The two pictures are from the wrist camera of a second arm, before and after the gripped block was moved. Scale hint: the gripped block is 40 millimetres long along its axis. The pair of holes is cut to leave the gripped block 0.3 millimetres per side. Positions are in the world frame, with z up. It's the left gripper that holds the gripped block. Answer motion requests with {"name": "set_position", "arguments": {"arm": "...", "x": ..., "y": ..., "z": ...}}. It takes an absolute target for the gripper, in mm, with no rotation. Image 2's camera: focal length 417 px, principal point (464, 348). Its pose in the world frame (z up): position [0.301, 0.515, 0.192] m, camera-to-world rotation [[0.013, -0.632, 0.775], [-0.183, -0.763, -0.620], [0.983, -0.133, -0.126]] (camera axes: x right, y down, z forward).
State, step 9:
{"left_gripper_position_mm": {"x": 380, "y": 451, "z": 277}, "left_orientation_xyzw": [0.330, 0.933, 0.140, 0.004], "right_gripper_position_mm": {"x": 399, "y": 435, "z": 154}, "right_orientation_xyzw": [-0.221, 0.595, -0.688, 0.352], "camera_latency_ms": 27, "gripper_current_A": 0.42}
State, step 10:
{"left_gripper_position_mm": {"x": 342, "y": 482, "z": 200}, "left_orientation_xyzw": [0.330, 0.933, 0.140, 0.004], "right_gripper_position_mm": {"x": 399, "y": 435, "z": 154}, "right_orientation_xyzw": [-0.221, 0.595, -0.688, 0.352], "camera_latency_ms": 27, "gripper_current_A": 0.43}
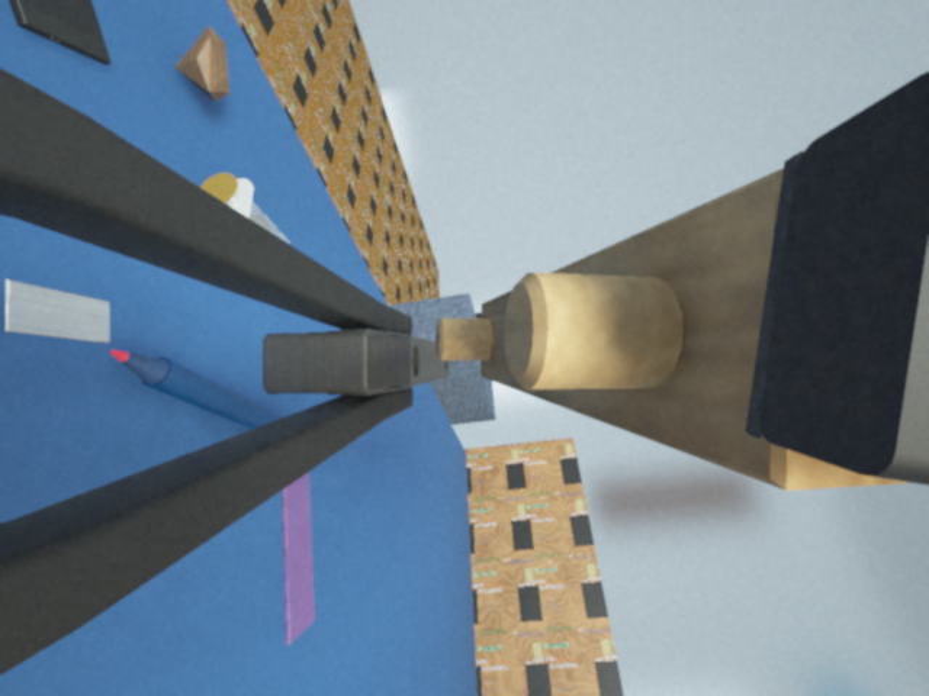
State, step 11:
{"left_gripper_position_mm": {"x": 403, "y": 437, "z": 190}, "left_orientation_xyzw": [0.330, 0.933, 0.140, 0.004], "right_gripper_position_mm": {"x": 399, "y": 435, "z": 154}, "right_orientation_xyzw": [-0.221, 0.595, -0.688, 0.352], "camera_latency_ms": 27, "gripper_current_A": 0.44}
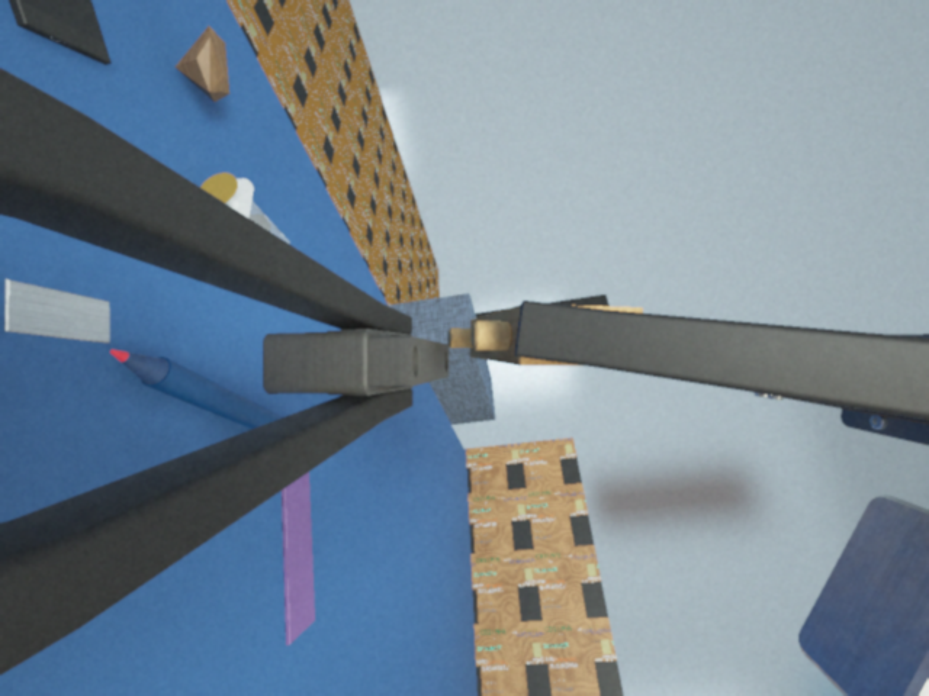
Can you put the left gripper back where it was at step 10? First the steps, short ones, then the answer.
Now at {"x": 403, "y": 437, "z": 190}
Move by {"x": -61, "y": 45, "z": 10}
x: 403 - 61 = 342
y: 437 + 45 = 482
z: 190 + 10 = 200
So: {"name": "set_position", "arguments": {"arm": "left", "x": 342, "y": 482, "z": 200}}
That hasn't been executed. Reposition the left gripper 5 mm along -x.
{"name": "set_position", "arguments": {"arm": "left", "x": 398, "y": 437, "z": 190}}
